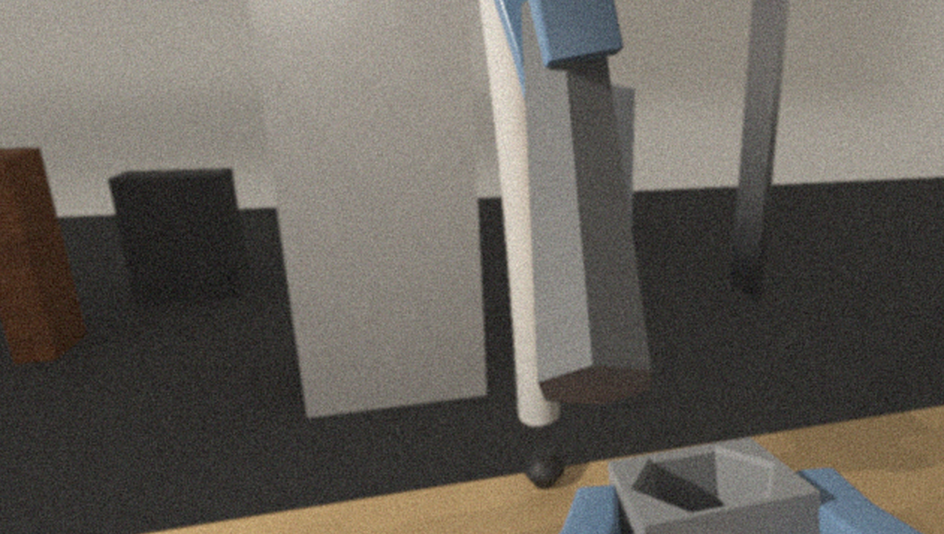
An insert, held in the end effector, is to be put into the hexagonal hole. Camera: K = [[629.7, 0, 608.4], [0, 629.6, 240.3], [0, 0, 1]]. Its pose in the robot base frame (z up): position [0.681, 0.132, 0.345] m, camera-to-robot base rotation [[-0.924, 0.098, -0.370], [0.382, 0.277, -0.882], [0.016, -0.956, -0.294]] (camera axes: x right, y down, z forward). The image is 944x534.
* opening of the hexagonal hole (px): (704, 475)
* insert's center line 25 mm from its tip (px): (587, 288)
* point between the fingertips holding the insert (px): (568, 76)
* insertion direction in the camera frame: [0.08, 0.99, 0.05]
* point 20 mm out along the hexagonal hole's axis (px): (697, 380)
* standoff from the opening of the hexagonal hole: 16.4 mm
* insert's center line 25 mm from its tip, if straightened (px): (586, 277)
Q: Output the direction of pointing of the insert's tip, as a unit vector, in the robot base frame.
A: [0.18, 0.72, -0.67]
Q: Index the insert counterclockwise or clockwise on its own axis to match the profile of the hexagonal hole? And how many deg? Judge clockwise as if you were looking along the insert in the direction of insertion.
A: 19° clockwise
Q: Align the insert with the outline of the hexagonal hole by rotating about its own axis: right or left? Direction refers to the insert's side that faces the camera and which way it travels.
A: left
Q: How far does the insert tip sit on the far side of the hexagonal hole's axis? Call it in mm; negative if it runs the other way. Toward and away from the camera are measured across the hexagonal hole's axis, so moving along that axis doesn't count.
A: +13.4
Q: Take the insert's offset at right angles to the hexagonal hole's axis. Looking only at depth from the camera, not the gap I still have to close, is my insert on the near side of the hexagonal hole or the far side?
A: It's on the far side.
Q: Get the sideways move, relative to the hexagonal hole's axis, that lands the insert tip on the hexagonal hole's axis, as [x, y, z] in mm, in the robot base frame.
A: [-14.5, 20.3, 5.5]
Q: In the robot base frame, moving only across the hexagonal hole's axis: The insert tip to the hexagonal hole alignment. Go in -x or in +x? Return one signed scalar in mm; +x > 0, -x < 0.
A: -14.5
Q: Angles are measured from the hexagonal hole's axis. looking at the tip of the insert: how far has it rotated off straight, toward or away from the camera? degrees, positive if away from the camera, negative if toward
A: -34°
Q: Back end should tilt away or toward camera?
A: toward
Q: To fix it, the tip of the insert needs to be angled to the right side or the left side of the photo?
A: It needs to be angled to the left side.
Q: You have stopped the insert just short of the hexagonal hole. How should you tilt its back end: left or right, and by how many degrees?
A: Right, 3°
